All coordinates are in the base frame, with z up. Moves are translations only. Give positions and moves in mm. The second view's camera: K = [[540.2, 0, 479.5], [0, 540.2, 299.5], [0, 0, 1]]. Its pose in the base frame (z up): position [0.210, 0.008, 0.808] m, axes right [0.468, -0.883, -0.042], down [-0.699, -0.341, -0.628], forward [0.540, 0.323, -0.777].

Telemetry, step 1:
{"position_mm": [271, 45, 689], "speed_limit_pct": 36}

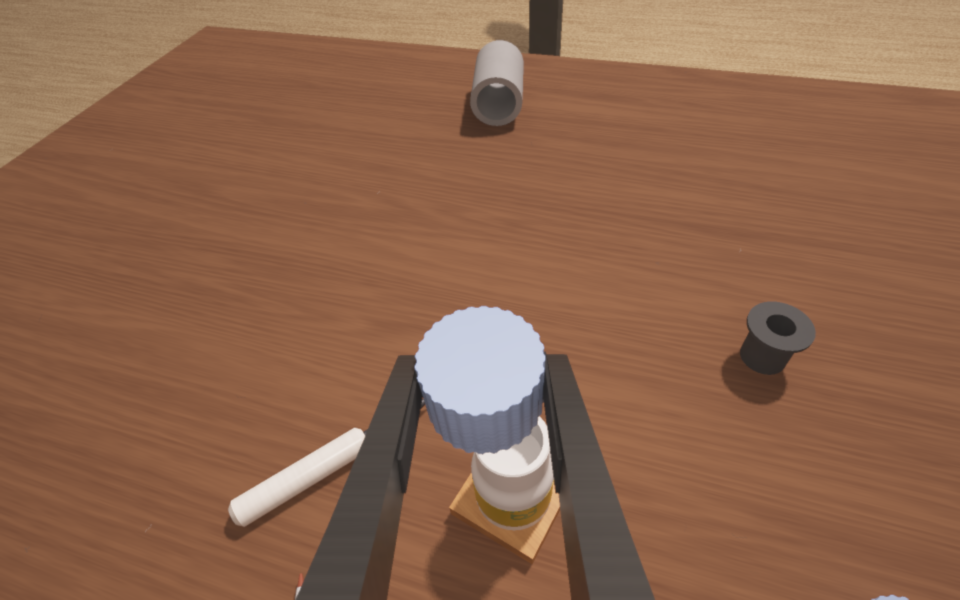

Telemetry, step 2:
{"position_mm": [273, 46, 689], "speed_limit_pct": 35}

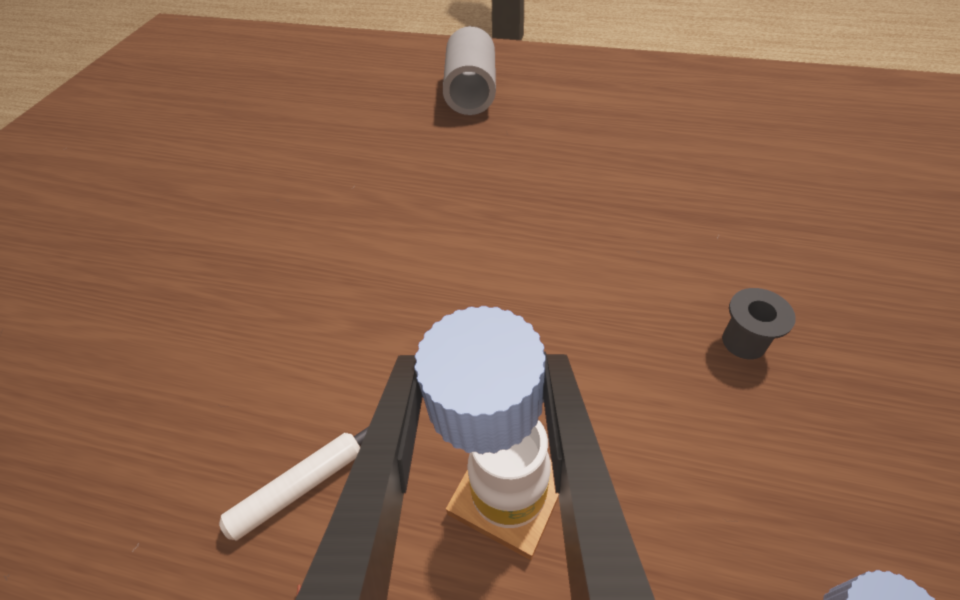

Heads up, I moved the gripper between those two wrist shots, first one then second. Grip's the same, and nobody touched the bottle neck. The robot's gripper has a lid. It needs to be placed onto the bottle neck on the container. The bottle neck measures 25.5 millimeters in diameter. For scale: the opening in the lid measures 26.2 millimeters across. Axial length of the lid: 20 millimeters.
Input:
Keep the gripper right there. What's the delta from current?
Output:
[0, 0, 0]
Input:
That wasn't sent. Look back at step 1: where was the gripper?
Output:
[271, 45, 689]
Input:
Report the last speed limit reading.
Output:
35%
